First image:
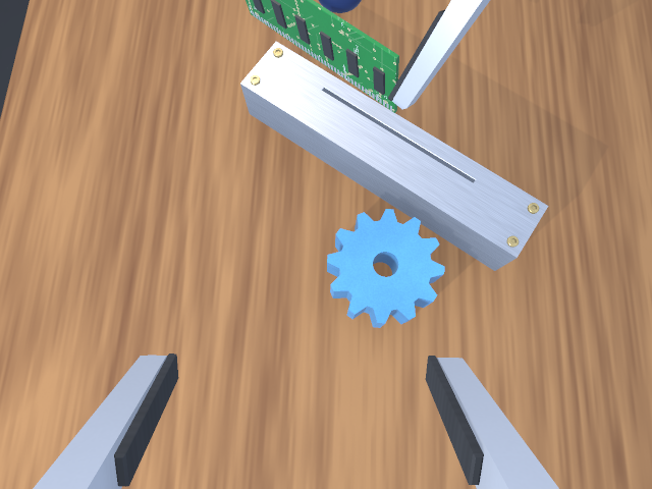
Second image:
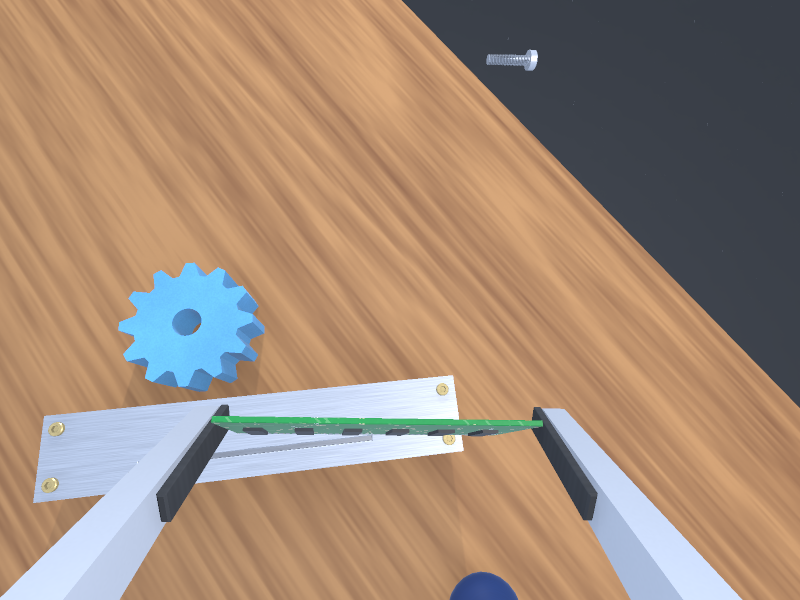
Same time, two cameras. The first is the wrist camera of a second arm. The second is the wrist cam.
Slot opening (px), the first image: (396, 133)
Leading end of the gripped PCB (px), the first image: (320, 60)
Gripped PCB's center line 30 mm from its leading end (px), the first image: (309, 11)
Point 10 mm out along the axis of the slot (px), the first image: (399, 123)
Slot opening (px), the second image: (258, 450)
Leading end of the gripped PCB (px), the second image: (372, 432)
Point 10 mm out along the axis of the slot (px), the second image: (251, 452)
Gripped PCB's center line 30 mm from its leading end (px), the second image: (384, 423)
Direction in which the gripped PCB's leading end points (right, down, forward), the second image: [-0.18, 0.35, 0.92]
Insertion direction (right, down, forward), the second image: [-0.09, 0.28, 0.95]
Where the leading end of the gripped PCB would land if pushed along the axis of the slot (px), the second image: (371, 432)
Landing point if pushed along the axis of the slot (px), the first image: (320, 91)
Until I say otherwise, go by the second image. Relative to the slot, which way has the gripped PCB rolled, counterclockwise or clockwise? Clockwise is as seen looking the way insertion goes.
Clockwise
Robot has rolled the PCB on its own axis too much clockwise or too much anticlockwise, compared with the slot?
clockwise
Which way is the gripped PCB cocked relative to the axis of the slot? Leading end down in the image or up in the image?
Down
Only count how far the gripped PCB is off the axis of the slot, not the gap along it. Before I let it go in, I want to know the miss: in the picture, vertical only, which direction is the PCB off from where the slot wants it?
Up
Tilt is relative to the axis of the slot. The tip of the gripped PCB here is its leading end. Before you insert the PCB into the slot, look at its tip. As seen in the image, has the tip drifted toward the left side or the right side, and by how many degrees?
The left side, 5.5 degrees
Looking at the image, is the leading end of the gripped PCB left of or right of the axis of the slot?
Right
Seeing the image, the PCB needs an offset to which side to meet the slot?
The left
